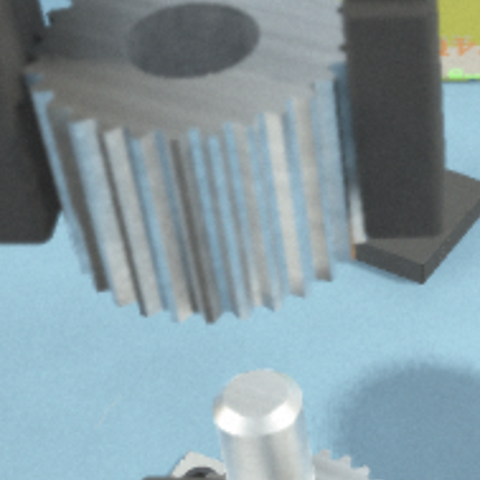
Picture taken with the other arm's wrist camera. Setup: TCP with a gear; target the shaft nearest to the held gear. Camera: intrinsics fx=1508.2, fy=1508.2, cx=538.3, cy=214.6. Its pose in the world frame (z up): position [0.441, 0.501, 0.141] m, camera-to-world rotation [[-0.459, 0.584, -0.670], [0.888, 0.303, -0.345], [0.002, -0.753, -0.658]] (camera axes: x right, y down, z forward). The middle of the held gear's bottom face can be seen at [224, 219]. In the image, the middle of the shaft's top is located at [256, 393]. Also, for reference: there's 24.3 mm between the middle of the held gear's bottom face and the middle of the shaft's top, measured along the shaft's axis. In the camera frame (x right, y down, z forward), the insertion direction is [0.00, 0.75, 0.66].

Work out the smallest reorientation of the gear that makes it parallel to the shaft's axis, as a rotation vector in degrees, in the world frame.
[0, 0, 0]

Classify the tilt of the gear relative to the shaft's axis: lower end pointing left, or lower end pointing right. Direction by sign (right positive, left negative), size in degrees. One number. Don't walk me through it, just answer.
0

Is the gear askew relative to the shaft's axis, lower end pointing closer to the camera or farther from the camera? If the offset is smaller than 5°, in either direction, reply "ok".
ok

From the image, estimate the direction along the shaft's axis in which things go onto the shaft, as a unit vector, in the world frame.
[0.00, 0.00, -1.00]

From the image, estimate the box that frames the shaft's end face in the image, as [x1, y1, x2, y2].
[223, 370, 288, 418]

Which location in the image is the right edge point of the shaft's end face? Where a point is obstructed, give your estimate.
[288, 387]

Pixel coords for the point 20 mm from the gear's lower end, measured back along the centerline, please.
[192, 41]

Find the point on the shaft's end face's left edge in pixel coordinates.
[223, 400]

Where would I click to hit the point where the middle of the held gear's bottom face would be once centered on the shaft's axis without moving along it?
[224, 217]

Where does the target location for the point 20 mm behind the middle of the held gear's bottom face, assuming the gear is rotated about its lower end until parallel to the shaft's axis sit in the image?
[192, 41]
